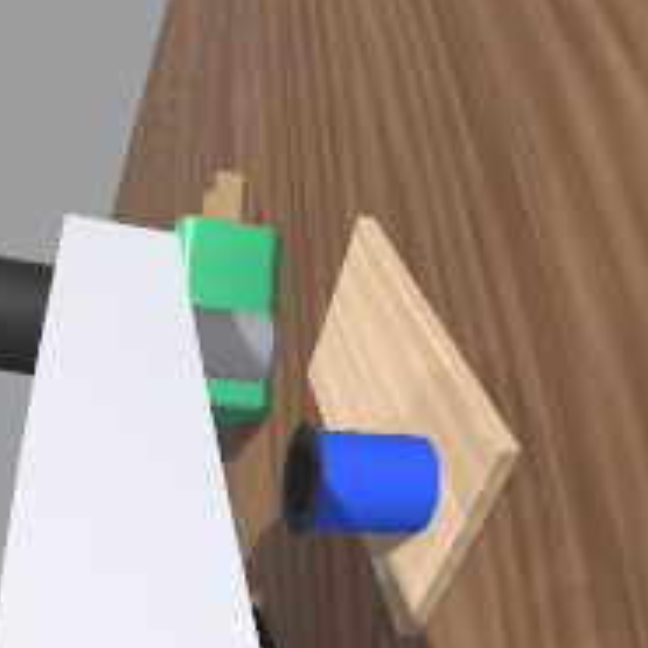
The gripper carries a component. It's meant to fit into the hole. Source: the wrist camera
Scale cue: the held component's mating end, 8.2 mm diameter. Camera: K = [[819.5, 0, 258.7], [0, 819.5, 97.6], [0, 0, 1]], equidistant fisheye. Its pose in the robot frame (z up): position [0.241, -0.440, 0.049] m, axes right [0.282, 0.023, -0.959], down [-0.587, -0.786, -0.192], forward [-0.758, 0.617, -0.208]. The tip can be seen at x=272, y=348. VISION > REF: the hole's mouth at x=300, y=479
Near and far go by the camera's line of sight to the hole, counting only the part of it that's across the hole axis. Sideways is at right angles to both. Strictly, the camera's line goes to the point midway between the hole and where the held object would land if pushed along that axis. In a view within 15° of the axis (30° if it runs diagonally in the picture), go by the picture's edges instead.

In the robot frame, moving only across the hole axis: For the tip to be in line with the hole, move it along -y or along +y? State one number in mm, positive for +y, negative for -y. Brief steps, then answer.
Move toward the bottom of the picture ≈ 15.1 mm, along [-0.29, -0.96, 0.00]
Move to the far side ≈ 2.0 mm, along [-0.96, 0.29, 0.00]
y: 15.1 × -0.96 + 2.0 × 0.29 = -13.9 mm
Answer: -13.9
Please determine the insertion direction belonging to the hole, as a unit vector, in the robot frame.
[0.00, 0.00, -1.00]
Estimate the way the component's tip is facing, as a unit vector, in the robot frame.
[0.00, 0.02, -1.00]
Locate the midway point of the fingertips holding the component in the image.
x=105, y=288
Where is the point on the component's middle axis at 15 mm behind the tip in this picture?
x=142, y=334
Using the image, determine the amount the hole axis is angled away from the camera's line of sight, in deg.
71
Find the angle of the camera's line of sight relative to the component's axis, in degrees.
74
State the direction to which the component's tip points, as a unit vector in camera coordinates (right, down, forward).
[0.96, 0.17, 0.22]
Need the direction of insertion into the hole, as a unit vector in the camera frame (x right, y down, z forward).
[0.96, 0.19, 0.21]
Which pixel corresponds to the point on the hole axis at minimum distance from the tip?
x=254, y=476
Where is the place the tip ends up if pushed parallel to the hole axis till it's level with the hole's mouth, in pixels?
x=318, y=354
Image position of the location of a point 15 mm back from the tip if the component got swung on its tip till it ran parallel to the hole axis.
x=143, y=331
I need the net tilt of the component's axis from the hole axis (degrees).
1
